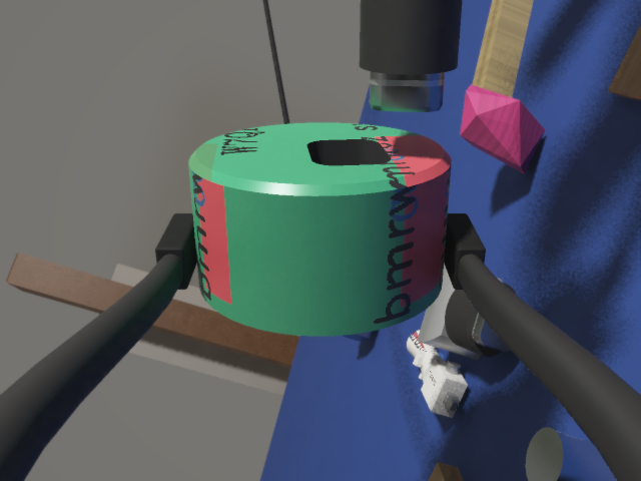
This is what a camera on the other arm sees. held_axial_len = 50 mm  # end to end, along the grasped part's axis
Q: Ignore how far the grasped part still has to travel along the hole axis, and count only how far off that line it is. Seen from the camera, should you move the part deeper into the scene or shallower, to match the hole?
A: Shallower

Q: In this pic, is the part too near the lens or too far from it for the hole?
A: Too far

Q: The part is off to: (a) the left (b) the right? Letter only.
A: b

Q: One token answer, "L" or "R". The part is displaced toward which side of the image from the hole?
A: R

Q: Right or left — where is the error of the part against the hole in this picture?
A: Right
